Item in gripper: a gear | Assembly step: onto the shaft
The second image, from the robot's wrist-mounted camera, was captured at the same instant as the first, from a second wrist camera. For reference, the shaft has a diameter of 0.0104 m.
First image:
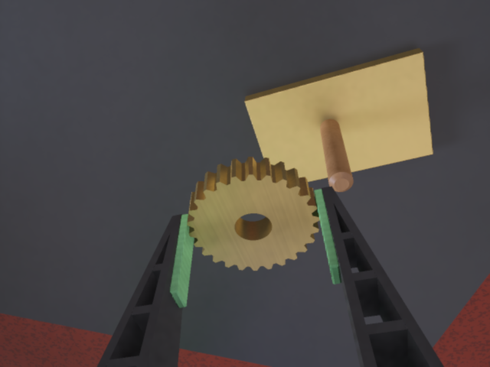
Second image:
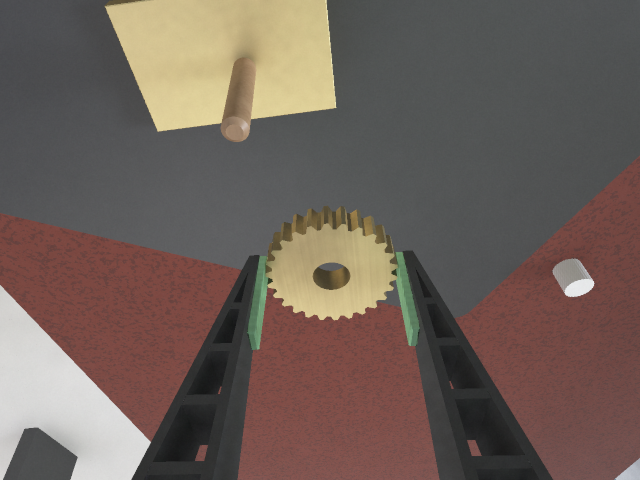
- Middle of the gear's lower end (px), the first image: (252, 208)
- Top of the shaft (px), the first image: (341, 184)
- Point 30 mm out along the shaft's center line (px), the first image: (350, 229)
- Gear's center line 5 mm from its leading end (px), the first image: (253, 218)
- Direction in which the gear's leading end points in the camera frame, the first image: [0.00, -0.63, 0.78]
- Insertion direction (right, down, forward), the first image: [0.08, -0.56, 0.83]
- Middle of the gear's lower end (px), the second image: (330, 257)
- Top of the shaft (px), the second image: (234, 132)
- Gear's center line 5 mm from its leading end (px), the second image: (331, 267)
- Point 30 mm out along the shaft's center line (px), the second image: (226, 182)
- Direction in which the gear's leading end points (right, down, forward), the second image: [0.00, -0.63, 0.78]
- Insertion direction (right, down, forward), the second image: [-0.06, -0.70, 0.71]
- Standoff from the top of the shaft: 41.8 mm
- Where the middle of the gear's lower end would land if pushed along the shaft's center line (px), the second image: (323, 181)
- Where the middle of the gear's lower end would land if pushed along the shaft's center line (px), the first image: (258, 147)
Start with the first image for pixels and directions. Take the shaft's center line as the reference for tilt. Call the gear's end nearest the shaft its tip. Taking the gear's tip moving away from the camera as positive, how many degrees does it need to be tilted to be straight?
5°
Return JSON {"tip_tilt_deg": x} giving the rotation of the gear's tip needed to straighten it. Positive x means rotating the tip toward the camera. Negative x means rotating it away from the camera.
{"tip_tilt_deg": -5}
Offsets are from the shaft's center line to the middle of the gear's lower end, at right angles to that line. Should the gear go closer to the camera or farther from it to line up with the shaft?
Farther
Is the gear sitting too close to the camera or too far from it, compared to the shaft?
Too close
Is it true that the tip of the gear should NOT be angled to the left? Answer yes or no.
yes
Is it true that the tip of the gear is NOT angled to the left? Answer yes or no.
no
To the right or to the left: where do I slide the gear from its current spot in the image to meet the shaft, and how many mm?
To the right, 33.5 mm
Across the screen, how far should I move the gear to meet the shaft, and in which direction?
33.5 mm to the right
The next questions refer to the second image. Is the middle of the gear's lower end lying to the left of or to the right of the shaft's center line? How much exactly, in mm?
33.6 mm right
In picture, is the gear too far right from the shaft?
Yes
